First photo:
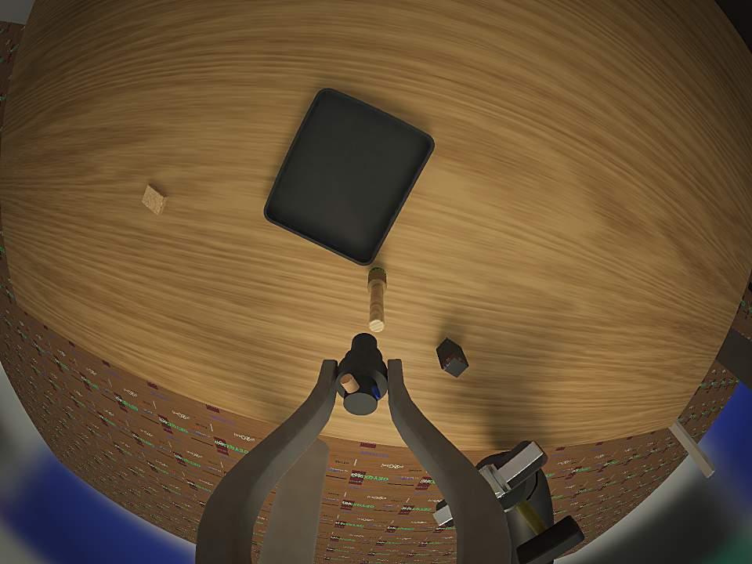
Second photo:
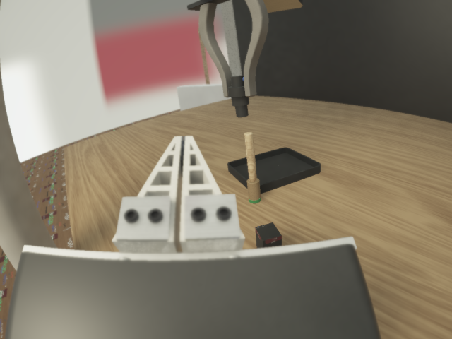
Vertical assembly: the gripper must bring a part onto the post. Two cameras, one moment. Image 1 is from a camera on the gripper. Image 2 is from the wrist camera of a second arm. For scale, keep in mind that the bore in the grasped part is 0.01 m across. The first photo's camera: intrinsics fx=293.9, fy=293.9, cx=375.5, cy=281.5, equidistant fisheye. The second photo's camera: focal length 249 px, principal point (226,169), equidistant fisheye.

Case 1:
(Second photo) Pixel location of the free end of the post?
(248,133)
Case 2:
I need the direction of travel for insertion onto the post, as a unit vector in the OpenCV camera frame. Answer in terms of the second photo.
[0.13, 0.90, 0.41]
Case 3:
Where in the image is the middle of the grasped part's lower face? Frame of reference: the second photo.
(242,115)
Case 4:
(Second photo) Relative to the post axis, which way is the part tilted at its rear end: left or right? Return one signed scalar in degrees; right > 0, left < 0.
-1.2
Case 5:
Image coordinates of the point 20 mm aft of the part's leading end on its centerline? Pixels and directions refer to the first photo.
(362,367)
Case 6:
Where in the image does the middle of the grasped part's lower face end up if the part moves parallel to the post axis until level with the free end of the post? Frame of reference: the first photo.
(366,325)
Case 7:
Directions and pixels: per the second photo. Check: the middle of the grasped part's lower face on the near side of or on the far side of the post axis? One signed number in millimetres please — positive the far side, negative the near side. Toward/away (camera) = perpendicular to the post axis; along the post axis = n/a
4
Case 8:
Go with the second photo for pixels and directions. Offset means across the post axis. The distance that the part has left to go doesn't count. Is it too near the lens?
No
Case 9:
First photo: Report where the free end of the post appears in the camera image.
(376,325)
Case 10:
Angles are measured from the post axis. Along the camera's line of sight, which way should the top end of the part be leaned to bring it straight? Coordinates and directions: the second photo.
Away from the camera
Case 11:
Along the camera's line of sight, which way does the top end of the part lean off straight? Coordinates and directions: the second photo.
Toward the camera
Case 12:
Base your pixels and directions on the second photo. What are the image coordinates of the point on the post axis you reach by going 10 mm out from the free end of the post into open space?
(247,124)
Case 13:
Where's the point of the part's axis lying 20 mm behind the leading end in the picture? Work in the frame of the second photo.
(240,98)
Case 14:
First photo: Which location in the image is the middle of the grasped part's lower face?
(364,343)
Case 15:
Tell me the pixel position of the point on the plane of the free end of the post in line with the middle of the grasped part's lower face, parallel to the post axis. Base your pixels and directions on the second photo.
(244,132)
